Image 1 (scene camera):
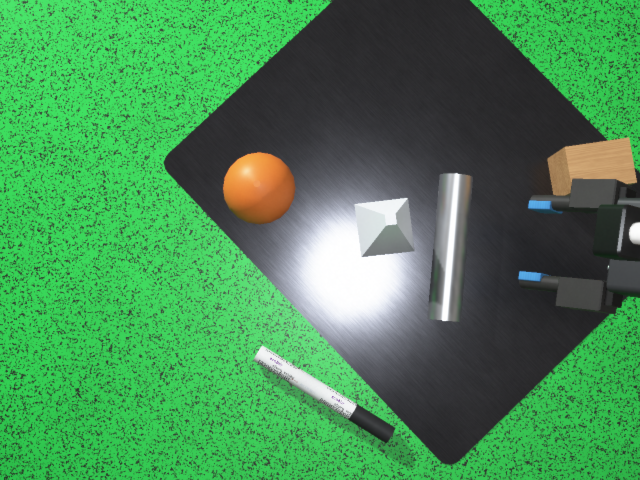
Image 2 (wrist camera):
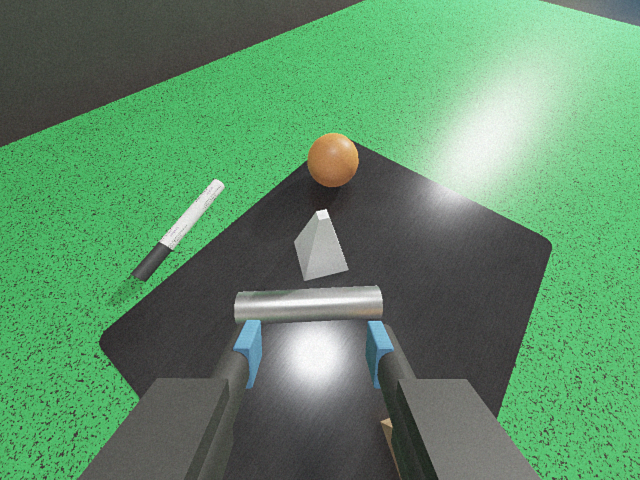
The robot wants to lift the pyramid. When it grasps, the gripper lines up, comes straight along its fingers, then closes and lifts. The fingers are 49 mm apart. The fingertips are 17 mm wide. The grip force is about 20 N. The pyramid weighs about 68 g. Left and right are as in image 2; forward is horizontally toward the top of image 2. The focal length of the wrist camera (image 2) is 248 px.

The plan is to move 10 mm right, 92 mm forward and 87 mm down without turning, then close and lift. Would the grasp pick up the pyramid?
No

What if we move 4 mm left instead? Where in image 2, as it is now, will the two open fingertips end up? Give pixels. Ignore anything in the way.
[253, 338] and [358, 338]

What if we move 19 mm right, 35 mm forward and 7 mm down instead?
[305, 275] and [391, 276]

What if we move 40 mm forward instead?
[270, 260] and [359, 261]

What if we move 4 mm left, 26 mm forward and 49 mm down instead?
[272, 310] and [343, 310]

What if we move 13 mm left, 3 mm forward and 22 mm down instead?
[246, 339] and [335, 339]

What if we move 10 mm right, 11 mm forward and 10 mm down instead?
[286, 318] and [379, 319]

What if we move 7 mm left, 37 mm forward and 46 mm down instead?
[269, 294] and [339, 294]

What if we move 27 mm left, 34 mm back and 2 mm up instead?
[179, 430] and [306, 430]
